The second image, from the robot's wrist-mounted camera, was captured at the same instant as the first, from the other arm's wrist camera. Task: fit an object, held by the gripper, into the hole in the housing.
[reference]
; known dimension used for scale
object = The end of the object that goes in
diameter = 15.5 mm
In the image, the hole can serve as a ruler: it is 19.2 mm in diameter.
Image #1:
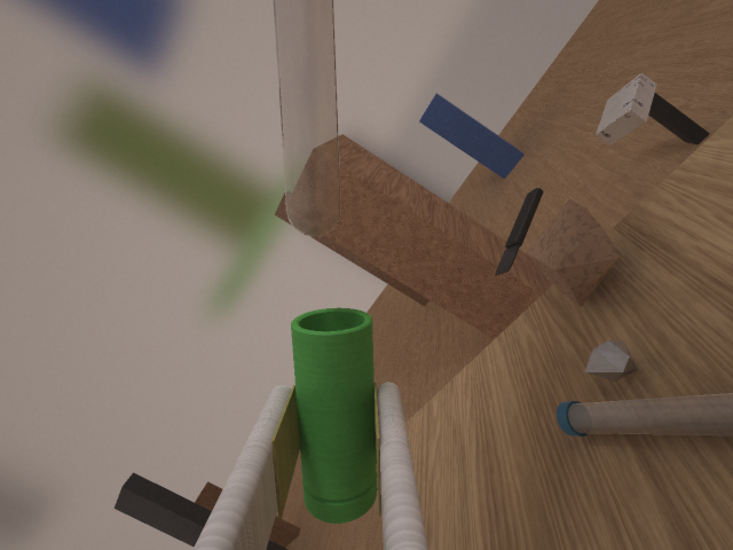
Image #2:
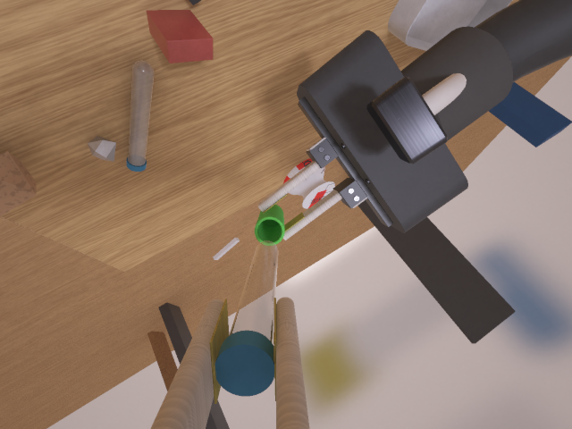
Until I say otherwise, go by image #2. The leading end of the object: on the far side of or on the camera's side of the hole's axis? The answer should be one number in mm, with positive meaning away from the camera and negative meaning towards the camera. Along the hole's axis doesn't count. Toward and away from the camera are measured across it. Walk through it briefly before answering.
Image #2: leading end at [267, 248], hole at [269, 231]
Image #1: leading end at [315, 236], hole at [332, 319]
Let g be the gap along the axis, d the offset away from image #2's camera, and s the offset to the right in image #2
s ≈ 0.2 mm
In image #2 it looks 11.8 mm out along the axis: 0.27 g + 0.96 d = 11.8
In image #1 it looks 24.0 mm out along the axis: 0.95 g + 0.25 d - 0.19 s = 24.0
Solving: g = 23.8 mm, d = 5.6 mm
=> 5.6

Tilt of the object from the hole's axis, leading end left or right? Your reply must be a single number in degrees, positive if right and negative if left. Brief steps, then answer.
Leading end at [267, 248]
50 mm back along its center line: [261, 280]
If it were straight, that would be at [263, 280]
The difference has a component of 1.6 px left
At about 1.93 px/mm, that's 1.6 / 1.93 = 0.8 mm
Its rear end leans asin(0.8 / 50) = 1° that way, so its leading end points right
=> 1
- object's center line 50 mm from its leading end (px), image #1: [305, 46]
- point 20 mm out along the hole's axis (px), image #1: [328, 251]
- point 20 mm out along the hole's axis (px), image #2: [268, 239]
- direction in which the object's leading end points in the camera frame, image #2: [0.00, -0.22, 0.98]
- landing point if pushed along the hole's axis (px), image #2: [268, 238]
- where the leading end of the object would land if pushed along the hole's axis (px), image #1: [319, 315]

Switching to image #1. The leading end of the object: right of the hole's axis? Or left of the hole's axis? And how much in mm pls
left, 3.5 mm

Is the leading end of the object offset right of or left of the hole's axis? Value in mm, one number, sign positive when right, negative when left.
-3.5

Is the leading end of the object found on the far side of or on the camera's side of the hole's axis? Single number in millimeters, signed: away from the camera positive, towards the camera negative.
4.3

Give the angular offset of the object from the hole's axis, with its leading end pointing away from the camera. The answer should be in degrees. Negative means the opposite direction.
-1
